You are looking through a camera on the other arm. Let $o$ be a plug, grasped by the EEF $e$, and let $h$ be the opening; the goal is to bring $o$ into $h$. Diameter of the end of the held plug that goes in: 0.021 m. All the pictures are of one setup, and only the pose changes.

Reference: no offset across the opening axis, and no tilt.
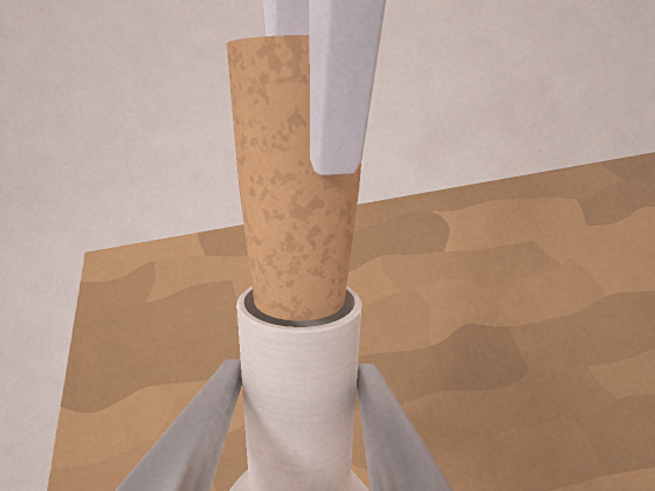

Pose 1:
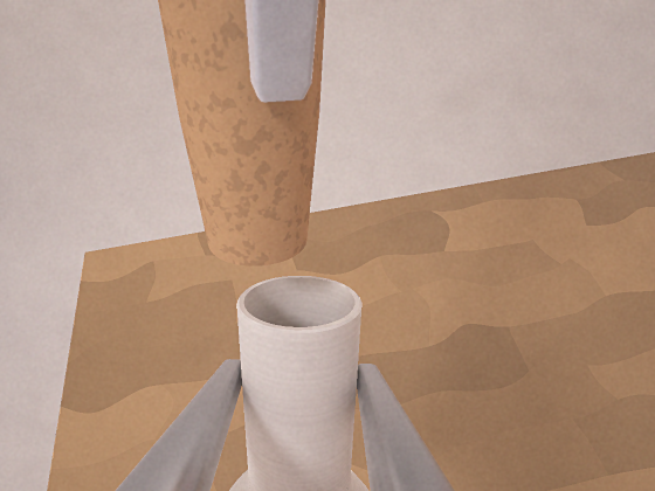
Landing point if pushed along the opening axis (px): (260, 303)
